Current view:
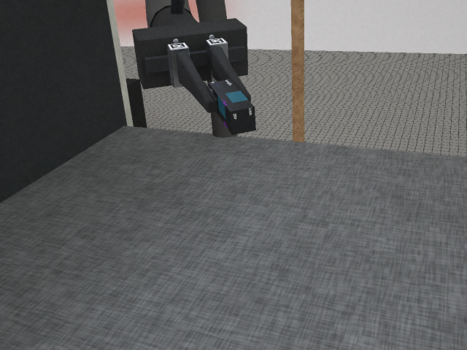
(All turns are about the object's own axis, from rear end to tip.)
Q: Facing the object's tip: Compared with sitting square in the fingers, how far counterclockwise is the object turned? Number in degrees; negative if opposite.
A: 2
